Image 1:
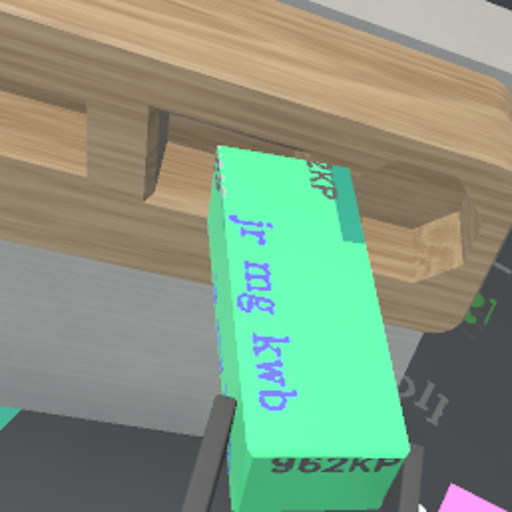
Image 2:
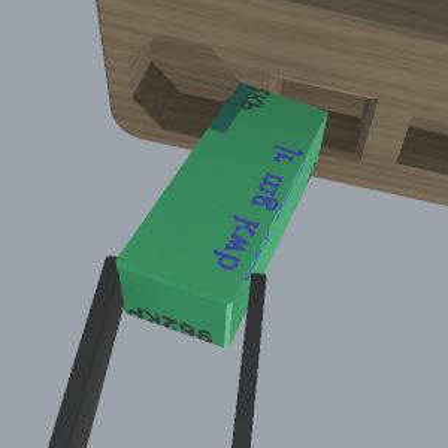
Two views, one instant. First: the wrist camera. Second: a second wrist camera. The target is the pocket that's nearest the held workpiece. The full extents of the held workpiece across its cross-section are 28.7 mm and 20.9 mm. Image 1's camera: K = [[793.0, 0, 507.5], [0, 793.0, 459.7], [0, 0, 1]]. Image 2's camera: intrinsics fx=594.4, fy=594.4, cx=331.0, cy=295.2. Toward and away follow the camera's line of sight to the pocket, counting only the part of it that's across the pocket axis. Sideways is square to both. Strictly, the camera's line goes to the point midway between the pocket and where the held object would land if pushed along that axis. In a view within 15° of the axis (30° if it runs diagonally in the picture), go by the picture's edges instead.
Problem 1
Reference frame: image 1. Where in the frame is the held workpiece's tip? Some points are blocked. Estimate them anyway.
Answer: (277, 191)
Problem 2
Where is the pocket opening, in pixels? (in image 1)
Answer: (225, 177)
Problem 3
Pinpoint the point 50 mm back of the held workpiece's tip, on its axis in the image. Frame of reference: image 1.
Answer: (302, 359)
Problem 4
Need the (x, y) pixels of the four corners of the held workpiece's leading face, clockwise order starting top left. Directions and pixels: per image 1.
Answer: (221, 146), (343, 168), (325, 230), (212, 214)
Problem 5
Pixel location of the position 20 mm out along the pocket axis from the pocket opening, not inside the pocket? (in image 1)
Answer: (215, 236)
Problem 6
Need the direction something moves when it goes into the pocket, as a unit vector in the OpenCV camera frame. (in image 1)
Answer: [-0.09, -0.83, 0.55]
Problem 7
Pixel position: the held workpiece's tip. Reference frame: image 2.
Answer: (281, 122)
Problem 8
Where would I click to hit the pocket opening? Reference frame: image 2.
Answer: (317, 120)
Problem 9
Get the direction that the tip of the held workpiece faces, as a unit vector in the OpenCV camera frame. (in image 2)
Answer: [0.28, -0.75, 0.61]
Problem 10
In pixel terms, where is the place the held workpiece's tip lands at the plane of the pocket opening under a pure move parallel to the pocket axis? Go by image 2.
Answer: (282, 118)
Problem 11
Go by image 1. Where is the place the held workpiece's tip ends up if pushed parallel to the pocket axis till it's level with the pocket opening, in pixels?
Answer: (278, 184)
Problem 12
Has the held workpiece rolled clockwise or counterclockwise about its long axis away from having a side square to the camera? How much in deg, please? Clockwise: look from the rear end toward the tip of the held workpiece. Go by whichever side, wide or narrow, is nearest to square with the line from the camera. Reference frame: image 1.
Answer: clockwise, 15.9 degrees
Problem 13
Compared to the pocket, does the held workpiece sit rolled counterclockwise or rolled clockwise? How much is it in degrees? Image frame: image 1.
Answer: counterclockwise, 0.2 degrees
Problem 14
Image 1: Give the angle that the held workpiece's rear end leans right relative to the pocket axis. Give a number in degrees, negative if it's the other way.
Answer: +9.8
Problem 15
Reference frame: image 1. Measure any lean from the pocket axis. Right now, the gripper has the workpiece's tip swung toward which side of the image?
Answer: Left
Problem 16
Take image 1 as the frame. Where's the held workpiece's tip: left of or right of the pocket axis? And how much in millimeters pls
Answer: right, 11.5 mm
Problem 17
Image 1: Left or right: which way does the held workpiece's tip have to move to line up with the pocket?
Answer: left
